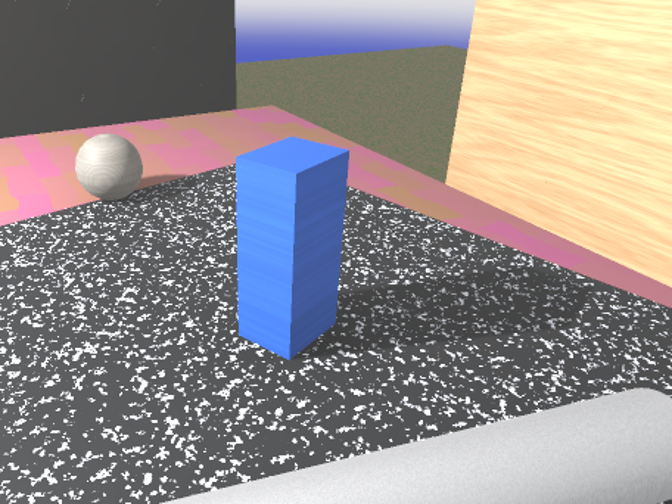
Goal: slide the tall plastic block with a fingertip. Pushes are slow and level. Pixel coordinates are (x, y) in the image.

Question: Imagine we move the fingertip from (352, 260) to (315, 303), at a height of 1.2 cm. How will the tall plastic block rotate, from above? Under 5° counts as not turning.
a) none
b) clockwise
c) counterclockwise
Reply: b
